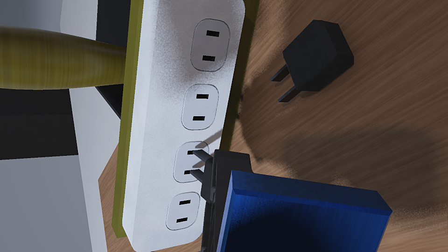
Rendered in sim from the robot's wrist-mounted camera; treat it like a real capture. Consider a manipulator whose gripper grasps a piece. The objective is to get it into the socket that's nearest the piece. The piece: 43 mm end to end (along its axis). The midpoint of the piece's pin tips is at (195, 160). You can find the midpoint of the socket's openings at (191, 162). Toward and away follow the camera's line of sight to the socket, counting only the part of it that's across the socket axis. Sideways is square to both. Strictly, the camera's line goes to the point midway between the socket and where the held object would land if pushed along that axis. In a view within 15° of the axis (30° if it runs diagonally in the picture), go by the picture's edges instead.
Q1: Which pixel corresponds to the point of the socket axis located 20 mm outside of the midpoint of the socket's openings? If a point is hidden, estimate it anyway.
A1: (207, 179)

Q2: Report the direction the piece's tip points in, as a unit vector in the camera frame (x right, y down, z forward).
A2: [-0.61, -0.36, 0.70]

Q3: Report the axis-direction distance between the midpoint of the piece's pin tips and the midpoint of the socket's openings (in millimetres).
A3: 1.5

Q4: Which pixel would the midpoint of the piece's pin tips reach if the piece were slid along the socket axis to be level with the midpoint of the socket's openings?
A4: (194, 159)

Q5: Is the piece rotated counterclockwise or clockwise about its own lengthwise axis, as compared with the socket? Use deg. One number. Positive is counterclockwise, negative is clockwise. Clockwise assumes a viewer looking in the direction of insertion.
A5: 2

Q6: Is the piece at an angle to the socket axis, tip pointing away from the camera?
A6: No

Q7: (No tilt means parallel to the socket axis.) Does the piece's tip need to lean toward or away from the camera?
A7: It needs to lean away from the camera.

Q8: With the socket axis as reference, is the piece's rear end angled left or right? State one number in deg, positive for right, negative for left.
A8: 5

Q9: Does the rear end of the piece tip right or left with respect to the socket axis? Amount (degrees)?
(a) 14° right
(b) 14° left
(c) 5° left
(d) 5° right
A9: d
